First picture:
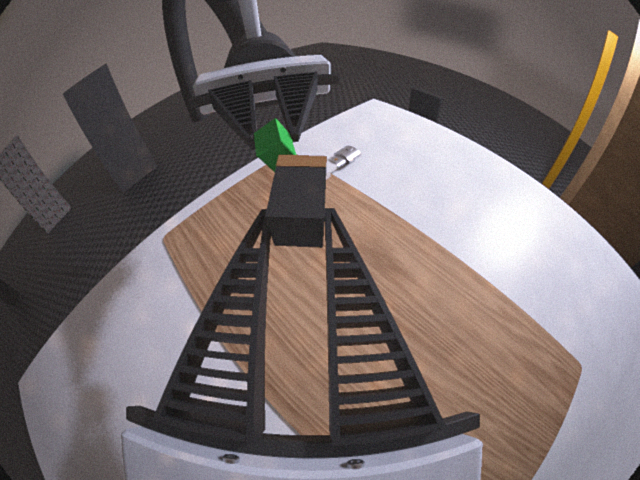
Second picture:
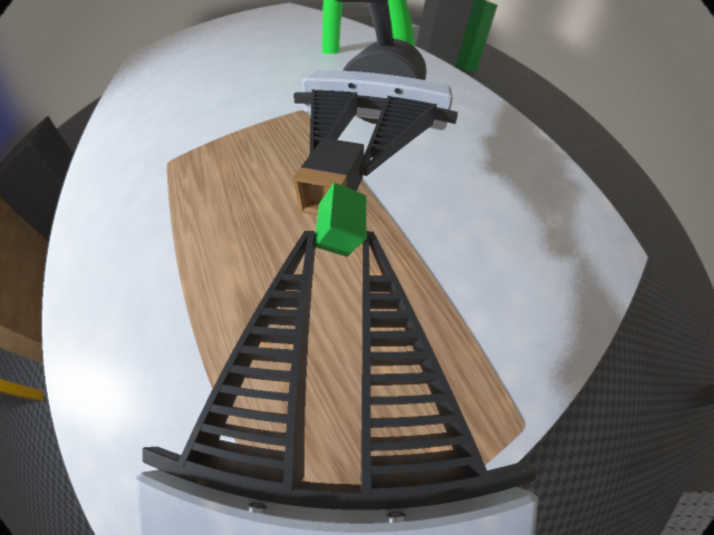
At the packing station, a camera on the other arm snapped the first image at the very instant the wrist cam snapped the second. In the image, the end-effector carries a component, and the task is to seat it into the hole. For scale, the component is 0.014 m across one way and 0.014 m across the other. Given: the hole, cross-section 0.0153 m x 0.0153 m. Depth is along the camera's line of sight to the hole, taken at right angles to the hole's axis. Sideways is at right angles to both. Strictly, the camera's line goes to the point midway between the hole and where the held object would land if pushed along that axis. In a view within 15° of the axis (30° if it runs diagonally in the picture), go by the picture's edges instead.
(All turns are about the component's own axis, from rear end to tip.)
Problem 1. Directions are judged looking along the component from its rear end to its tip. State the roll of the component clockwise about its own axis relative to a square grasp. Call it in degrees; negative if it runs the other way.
30

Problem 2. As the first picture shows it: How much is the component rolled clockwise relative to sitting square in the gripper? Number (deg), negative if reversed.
-30

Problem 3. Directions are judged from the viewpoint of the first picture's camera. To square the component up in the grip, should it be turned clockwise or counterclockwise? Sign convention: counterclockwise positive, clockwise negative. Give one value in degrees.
-30
